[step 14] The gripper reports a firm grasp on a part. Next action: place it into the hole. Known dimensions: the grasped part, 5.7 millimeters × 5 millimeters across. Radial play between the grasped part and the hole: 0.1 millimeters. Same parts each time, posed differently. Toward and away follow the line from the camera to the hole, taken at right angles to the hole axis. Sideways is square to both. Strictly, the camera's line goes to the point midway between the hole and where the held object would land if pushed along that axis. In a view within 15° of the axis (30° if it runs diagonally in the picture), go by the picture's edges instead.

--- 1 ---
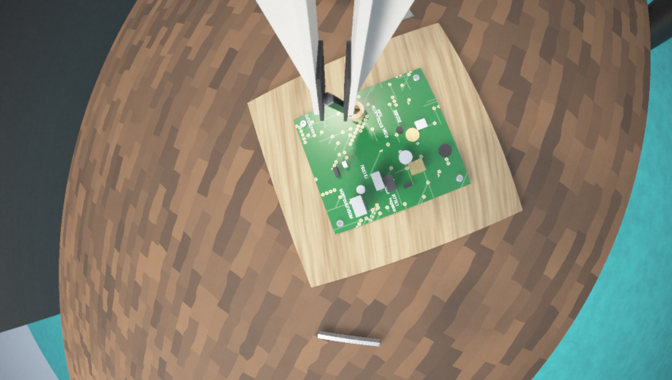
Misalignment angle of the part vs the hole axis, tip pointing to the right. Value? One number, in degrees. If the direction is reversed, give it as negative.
+7
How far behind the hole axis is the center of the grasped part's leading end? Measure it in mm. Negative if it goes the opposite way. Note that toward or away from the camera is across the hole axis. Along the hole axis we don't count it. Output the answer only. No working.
-3.8
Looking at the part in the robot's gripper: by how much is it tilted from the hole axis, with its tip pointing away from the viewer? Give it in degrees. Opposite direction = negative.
+6
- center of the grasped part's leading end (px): x=350, y=111
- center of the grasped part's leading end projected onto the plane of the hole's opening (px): x=354, y=117
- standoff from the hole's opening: 12.4 mm

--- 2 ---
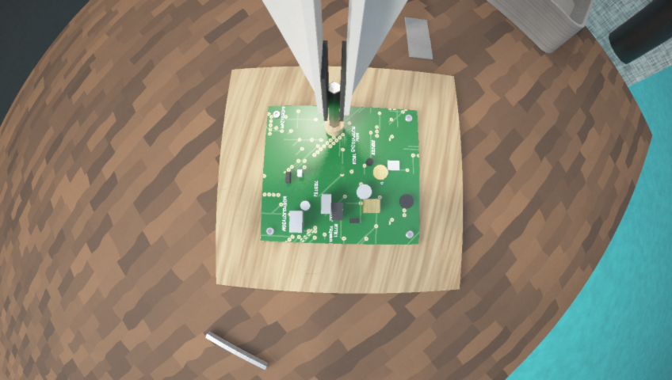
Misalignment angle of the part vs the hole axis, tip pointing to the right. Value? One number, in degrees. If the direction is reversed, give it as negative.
0
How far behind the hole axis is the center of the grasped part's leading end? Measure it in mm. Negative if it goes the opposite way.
0.0
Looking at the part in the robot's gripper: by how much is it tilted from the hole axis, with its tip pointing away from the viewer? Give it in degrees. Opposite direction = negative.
0
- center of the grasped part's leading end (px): x=334, y=122
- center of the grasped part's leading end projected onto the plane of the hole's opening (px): x=334, y=122
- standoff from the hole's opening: 0.2 mm

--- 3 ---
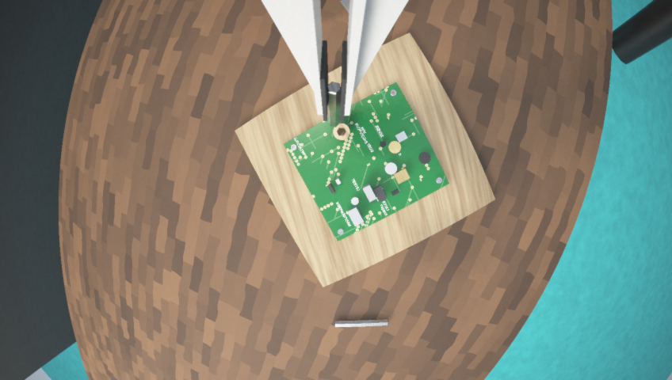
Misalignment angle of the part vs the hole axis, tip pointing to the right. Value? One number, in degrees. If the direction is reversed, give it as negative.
-6
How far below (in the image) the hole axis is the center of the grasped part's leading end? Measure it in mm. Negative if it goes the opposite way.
-3.0
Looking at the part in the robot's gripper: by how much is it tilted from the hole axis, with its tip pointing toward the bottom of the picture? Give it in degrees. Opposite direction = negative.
+14
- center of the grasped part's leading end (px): x=334, y=122
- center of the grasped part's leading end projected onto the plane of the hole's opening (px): x=339, y=126
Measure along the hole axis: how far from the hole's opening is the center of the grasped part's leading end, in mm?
Unclear when looking along the axis: probably 16 to 34 mm. A side view would settle it.

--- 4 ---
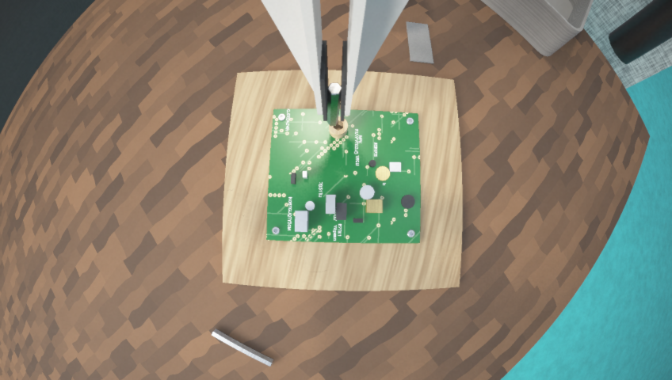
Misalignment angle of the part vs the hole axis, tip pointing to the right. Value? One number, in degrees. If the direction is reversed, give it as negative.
-2
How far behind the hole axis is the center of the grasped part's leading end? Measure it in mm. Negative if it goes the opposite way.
+0.3
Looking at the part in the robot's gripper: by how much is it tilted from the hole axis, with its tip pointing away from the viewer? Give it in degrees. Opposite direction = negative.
+1
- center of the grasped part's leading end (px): x=332, y=121
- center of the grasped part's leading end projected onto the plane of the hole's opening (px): x=332, y=124
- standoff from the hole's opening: 5.0 mm

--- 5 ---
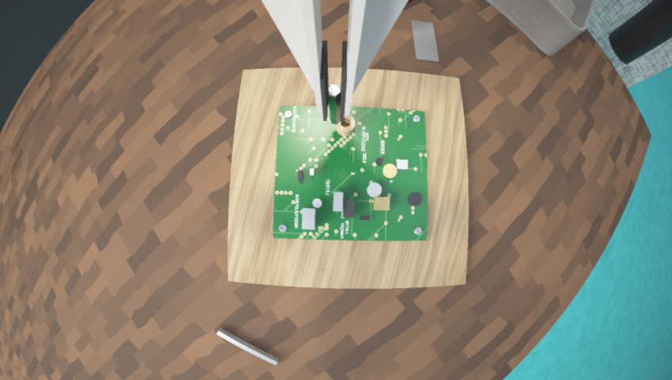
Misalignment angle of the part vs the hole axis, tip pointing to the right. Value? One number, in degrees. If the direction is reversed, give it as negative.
+1
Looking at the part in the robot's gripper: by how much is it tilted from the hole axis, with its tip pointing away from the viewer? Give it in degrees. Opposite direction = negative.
+4
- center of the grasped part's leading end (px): x=335, y=119
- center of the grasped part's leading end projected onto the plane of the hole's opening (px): x=335, y=122
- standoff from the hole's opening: 4.3 mm

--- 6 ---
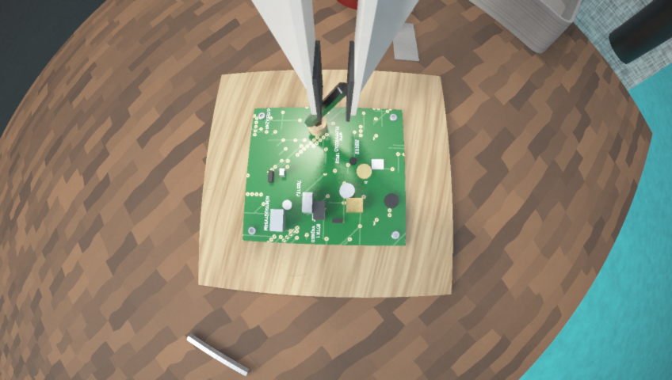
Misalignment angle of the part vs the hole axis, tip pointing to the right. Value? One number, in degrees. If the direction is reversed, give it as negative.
-24
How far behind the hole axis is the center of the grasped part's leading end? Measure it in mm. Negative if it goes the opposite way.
-0.6
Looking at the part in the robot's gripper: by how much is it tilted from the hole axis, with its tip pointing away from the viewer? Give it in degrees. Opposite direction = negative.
+8
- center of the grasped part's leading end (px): x=309, y=122
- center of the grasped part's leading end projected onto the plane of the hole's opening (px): x=309, y=124
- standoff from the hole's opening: 2.3 mm

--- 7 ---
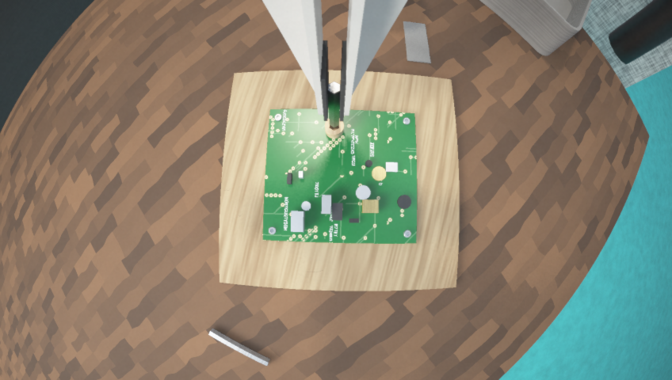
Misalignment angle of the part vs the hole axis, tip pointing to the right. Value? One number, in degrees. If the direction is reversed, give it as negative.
0
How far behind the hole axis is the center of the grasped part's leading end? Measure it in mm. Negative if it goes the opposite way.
0.0
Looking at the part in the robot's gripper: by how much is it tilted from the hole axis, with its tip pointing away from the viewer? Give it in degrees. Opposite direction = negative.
0
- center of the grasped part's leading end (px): x=334, y=122
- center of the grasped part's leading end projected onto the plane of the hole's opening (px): x=334, y=125
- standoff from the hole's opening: 4.9 mm

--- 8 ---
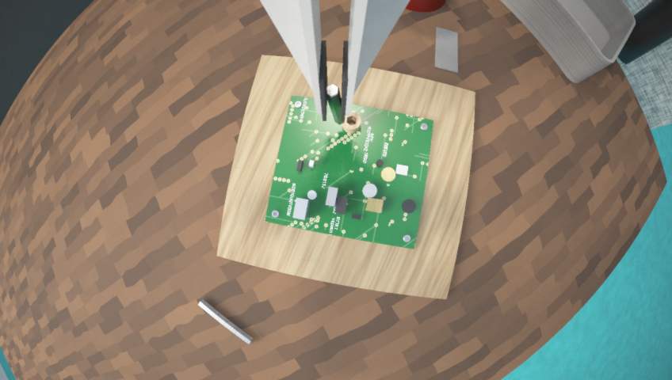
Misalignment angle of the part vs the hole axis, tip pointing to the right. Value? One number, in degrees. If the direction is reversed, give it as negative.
+3
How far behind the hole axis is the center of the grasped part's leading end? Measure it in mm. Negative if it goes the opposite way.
-1.4
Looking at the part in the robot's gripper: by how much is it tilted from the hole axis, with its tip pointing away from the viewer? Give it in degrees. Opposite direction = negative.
+2
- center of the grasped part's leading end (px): x=340, y=119
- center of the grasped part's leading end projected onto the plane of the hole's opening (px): x=340, y=123
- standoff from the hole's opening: 5.3 mm
